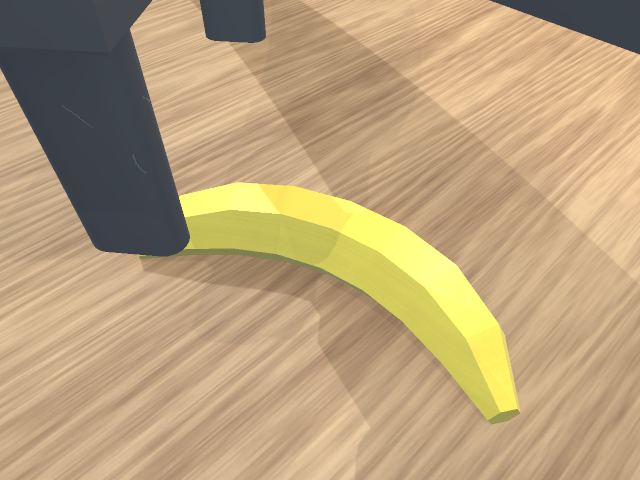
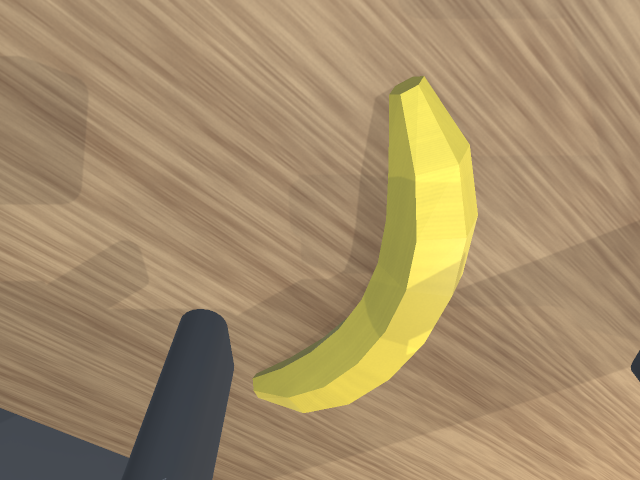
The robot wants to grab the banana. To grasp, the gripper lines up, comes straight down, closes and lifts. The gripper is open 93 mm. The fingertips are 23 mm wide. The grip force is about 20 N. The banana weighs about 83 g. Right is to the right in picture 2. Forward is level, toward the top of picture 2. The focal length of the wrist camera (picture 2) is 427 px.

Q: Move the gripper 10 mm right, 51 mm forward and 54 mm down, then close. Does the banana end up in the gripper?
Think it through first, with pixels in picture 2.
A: Open fingertips: (281, 57) and (632, 55)
Their height above the table: 19 mm
Way in: clear.
Between the pads: nothing. They close 8 mm short of it.
Answer: No

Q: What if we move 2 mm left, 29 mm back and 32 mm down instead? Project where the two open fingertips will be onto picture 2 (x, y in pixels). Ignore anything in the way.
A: (250, 331) and (536, 329)

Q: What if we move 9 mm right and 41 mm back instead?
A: (281, 448) and (614, 445)

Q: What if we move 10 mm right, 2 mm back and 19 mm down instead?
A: (282, 296) and (631, 293)
